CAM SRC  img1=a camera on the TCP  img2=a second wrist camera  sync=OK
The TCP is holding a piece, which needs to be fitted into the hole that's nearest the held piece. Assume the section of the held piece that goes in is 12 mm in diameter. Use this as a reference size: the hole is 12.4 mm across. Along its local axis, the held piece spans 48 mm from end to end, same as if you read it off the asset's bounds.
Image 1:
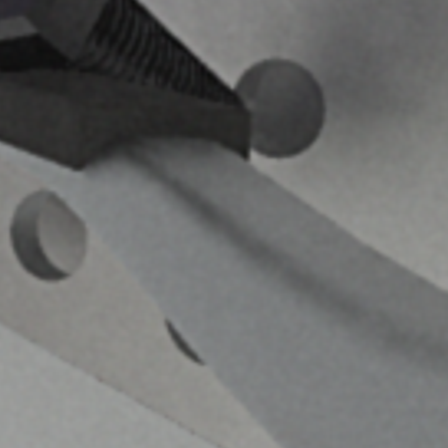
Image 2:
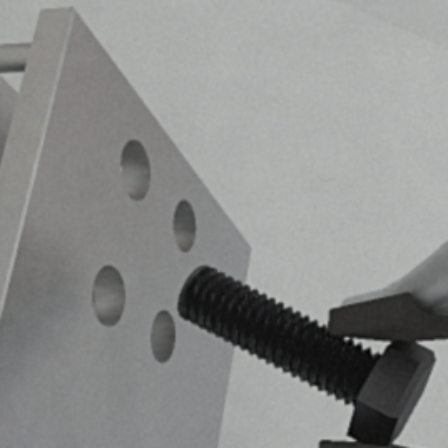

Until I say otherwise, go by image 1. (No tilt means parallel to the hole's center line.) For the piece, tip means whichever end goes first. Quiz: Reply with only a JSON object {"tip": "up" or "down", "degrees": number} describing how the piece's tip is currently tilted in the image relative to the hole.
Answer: {"tip": "down", "degrees": 23}

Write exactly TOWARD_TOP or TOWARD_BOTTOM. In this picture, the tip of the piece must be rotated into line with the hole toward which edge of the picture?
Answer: TOWARD_TOP

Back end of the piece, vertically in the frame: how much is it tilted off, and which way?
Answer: 23°, up

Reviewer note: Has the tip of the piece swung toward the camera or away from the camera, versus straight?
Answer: The tip has swung 3° away from the camera.

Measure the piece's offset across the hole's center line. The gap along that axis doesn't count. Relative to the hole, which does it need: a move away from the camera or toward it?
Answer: toward

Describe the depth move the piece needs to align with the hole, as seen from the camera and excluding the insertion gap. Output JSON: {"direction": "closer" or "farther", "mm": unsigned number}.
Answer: {"direction": "closer", "mm": 1.8}

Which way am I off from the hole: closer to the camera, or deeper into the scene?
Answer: Deeper into the scene.

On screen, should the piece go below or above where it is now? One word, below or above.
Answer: above

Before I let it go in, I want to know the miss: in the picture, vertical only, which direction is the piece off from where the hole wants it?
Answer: Down
